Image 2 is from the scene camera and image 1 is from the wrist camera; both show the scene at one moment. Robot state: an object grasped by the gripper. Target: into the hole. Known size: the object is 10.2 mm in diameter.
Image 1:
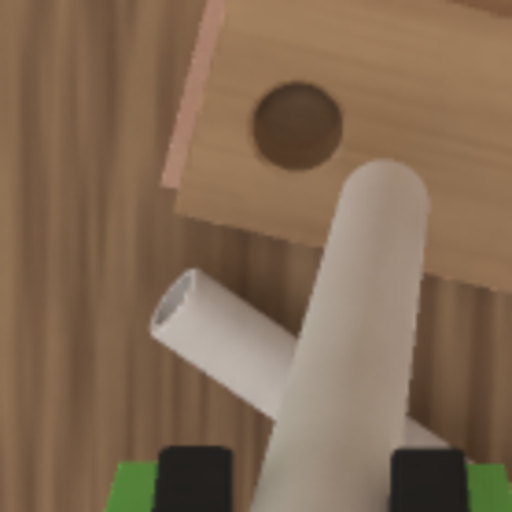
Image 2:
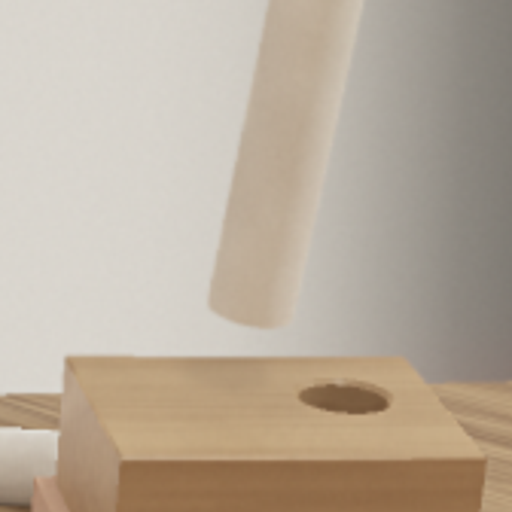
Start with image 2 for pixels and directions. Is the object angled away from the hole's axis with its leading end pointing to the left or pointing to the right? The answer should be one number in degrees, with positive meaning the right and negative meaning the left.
-6
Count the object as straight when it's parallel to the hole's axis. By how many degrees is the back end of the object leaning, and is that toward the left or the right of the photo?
6°, toward the right.
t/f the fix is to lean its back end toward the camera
false
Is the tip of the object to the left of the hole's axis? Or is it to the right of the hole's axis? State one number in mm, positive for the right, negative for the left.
-12
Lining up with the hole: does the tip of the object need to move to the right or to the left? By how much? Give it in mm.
right, 12 mm
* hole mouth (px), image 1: [297, 128]
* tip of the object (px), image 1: [384, 204]
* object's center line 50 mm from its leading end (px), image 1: [362, 312]
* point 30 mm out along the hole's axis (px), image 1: [294, 209]
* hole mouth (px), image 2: [343, 395]
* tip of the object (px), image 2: [249, 309]
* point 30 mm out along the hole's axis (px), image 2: [370, 145]
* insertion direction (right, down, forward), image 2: [-0.10, 0.91, 0.41]
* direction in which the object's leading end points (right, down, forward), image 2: [-0.20, 0.87, 0.46]
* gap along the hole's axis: 9 mm
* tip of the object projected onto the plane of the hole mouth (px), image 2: [242, 384]
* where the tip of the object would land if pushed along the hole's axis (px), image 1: [382, 180]
